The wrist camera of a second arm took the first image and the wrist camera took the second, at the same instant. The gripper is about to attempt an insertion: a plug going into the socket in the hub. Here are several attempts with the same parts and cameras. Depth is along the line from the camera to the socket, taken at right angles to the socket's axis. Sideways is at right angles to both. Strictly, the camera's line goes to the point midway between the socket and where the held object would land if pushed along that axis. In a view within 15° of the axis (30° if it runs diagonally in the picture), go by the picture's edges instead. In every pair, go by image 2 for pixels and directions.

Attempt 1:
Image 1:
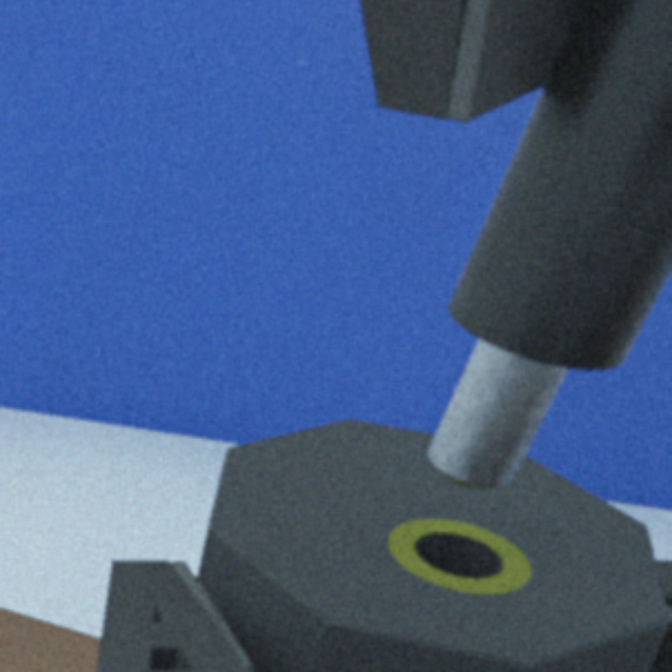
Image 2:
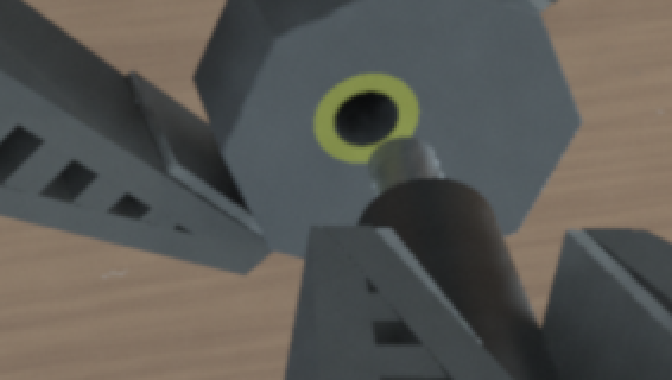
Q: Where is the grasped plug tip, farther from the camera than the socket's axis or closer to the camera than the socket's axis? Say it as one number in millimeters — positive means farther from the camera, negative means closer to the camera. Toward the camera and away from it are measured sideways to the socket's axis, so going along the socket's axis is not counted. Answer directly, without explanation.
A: 1.8
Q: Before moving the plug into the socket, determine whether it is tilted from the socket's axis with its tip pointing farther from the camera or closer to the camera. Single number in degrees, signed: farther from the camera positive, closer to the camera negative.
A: -1
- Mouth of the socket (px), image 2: (366, 118)
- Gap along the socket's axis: 5.3 mm

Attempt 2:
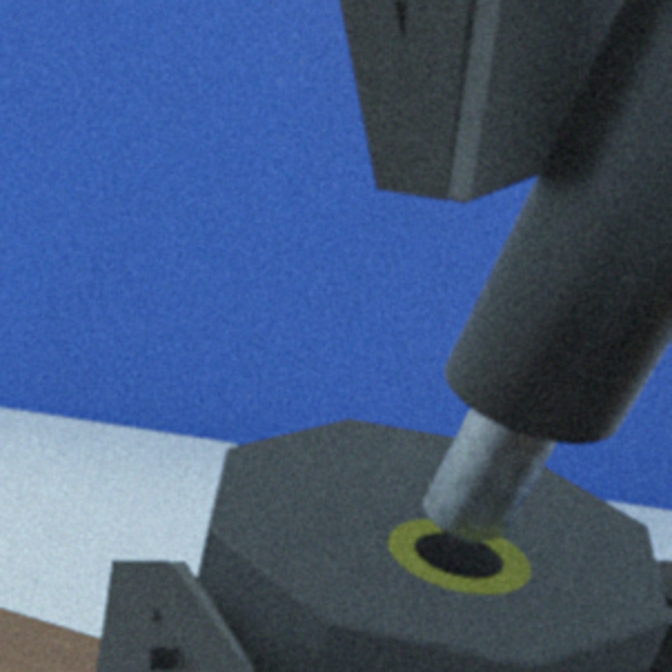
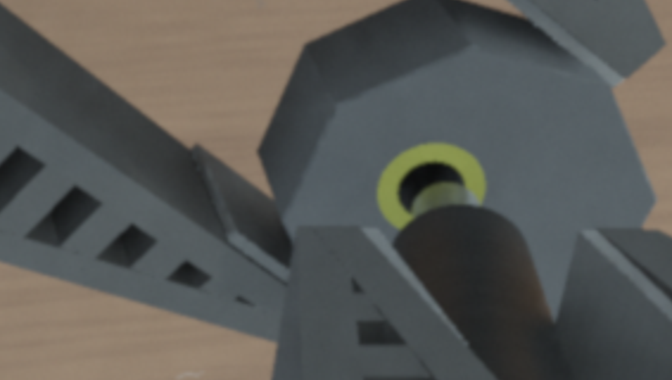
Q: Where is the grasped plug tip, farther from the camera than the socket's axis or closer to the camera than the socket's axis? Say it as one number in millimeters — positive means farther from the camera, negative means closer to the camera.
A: 1.2
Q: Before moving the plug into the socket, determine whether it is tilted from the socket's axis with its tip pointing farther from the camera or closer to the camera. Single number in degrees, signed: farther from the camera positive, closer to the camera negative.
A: 6
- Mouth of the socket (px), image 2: (430, 189)
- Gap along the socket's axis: 1.8 mm

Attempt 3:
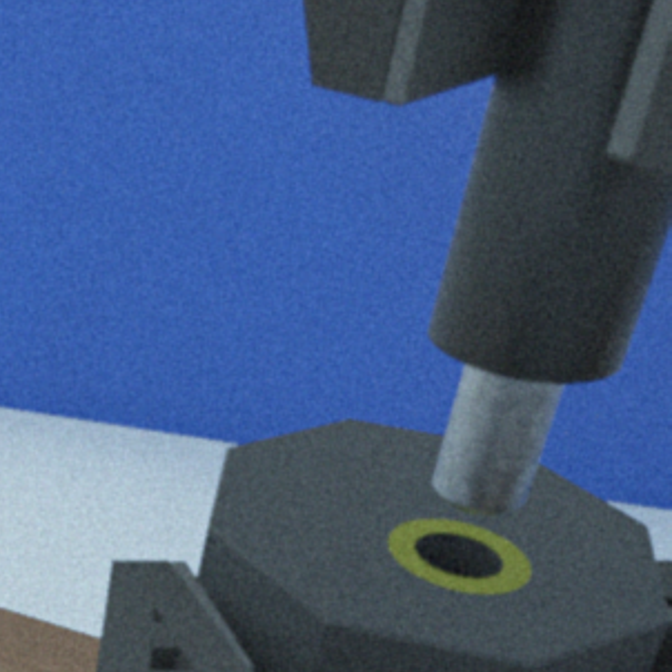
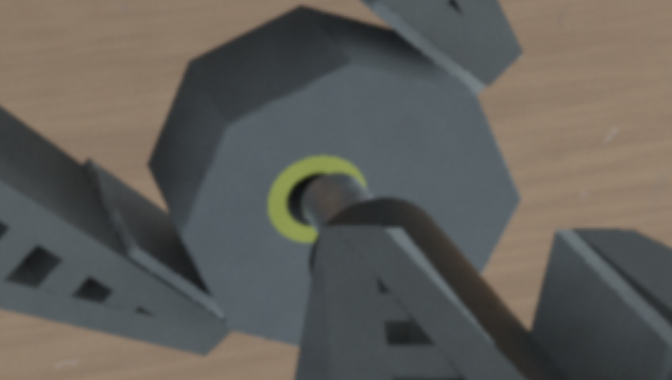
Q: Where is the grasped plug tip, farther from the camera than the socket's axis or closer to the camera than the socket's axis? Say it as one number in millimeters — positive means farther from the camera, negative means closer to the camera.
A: -3.6
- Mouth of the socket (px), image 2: (316, 199)
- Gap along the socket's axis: 6.6 mm

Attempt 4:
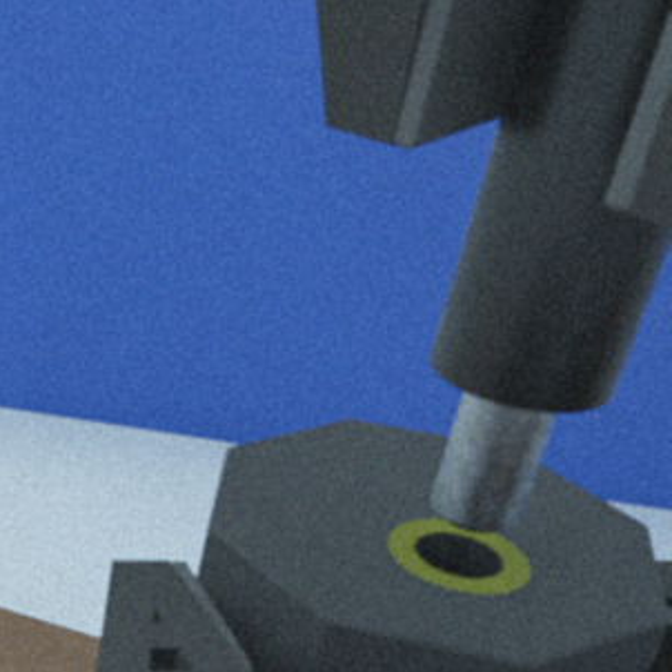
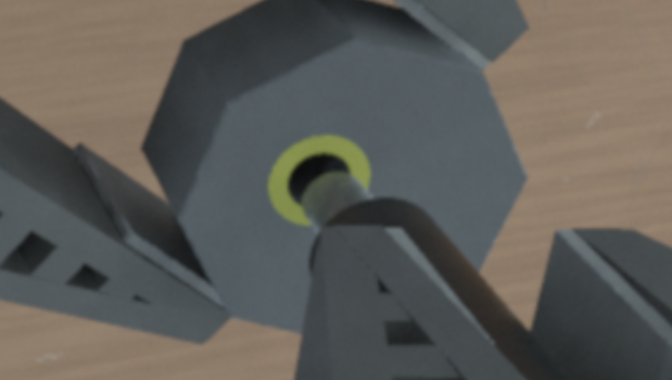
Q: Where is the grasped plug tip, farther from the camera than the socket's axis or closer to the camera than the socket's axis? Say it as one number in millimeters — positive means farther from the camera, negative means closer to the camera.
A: 0.0
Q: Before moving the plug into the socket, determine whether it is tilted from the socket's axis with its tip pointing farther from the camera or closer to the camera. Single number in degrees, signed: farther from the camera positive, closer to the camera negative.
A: 0
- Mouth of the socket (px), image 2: (319, 181)
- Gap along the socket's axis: 3.1 mm
